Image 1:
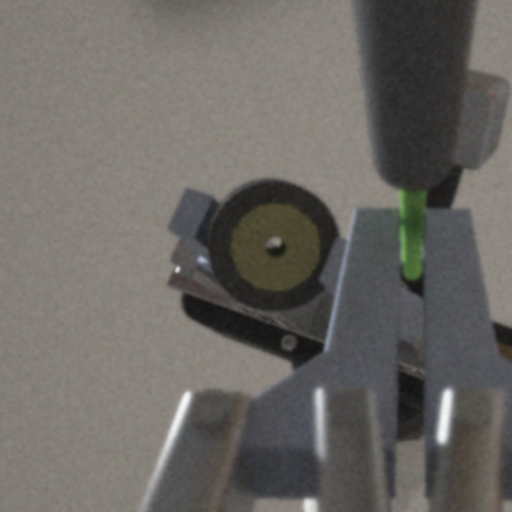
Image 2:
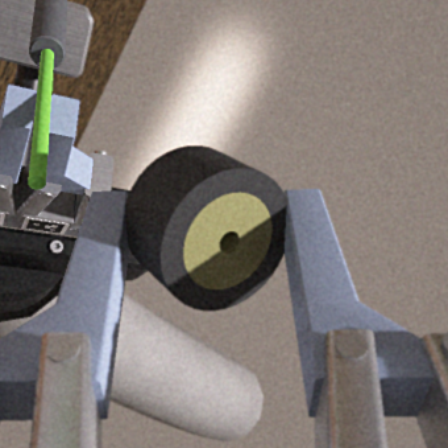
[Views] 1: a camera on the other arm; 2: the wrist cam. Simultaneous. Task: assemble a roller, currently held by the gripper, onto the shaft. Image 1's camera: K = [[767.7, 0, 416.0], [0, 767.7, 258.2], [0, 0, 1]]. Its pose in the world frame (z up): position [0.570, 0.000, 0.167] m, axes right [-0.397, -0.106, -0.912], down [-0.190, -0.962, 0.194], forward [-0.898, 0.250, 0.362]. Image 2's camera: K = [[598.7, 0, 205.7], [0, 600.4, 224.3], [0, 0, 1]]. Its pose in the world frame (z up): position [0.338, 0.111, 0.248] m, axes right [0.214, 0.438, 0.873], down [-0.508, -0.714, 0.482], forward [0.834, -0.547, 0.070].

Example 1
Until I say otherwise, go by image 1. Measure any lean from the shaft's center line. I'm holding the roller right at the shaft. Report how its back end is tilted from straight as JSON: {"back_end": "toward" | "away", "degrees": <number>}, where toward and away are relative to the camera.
{"back_end": "away", "degrees": 26}
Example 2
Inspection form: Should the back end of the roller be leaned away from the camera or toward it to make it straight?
The back end should be leaned 26° toward the camera.
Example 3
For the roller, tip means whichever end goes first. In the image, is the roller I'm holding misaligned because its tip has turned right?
Yes
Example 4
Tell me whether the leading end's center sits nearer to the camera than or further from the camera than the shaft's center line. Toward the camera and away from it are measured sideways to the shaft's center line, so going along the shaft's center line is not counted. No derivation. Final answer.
Further
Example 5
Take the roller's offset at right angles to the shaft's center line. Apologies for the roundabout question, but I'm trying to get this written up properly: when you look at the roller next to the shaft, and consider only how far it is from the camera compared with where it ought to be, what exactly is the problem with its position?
It's too far from the camera
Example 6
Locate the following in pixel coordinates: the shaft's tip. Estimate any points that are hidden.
(412, 272)
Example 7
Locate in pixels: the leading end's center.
(276, 247)
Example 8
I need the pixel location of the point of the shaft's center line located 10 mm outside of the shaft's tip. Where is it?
(411, 283)
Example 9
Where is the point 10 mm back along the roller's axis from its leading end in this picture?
(272, 242)
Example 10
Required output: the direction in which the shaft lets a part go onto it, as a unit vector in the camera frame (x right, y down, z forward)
[0.01, -0.25, -0.97]
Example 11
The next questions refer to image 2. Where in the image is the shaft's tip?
(36, 185)
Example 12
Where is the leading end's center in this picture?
(184, 210)
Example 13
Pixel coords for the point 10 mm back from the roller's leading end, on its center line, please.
(210, 228)
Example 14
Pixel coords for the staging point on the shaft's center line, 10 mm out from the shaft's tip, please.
(34, 217)
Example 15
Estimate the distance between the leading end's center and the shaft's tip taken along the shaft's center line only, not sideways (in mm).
9.4 mm
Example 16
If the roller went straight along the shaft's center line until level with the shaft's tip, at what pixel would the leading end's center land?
(178, 182)
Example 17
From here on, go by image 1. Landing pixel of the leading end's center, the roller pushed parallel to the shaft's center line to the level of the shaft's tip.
(268, 234)
